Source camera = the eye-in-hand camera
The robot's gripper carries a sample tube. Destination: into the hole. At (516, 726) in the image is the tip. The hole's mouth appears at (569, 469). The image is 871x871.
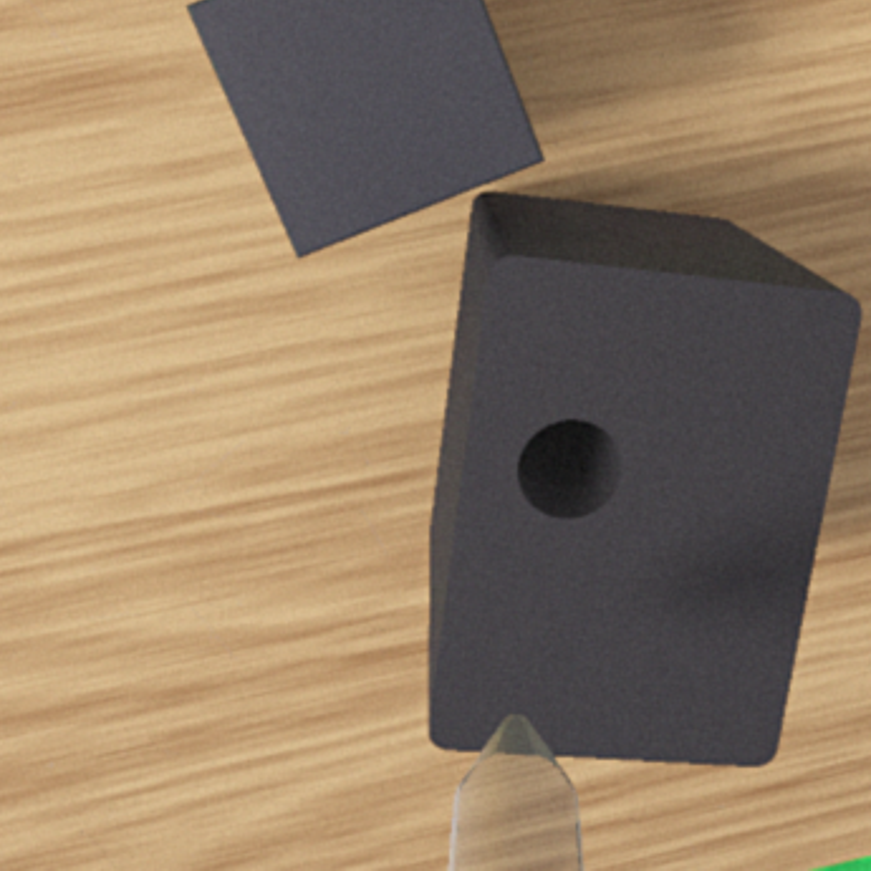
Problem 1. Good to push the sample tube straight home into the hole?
No. Swing the sample tube's rear end 5 degrees right, pivoting on its tip. Move the sample tube 17 mm right and 25 mm towards the camera. Then slide it straight in.

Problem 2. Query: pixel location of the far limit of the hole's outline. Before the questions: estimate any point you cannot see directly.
(579, 517)

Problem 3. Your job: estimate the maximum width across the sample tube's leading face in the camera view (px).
28 px

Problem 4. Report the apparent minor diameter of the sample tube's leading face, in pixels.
25 px

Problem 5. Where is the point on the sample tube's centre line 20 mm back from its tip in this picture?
(516, 838)

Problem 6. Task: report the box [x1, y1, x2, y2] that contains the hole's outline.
[517, 419, 622, 518]

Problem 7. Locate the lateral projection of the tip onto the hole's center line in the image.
(595, 550)

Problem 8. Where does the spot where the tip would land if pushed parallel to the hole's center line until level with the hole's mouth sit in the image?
(502, 620)

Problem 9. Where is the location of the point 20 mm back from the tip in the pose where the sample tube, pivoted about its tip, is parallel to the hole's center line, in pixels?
(529, 838)

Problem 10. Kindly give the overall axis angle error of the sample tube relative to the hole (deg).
5 degrees
